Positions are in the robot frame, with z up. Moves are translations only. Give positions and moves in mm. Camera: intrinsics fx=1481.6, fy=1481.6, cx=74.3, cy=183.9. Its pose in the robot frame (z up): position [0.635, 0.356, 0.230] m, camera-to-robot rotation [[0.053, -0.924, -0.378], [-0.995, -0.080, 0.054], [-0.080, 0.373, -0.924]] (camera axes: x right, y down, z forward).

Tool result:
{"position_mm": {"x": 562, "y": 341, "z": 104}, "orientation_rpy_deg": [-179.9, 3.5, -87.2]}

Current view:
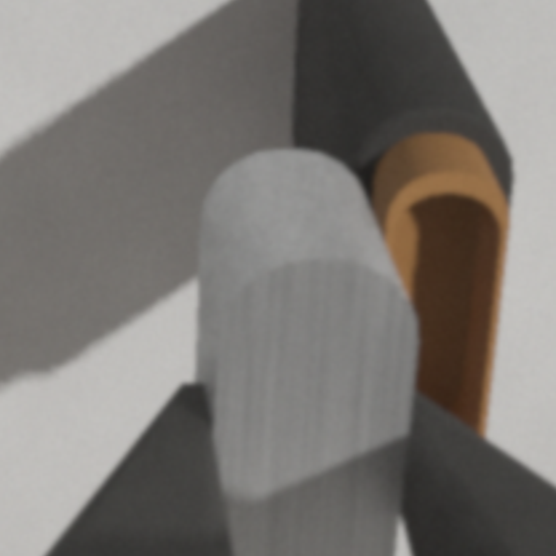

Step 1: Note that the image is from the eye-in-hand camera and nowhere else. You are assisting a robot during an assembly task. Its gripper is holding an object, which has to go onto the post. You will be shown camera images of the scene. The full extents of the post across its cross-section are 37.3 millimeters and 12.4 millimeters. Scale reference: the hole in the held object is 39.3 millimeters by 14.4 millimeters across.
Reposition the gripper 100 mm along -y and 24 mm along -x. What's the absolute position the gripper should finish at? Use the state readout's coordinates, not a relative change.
{"x": 538, "y": 241, "z": 104}
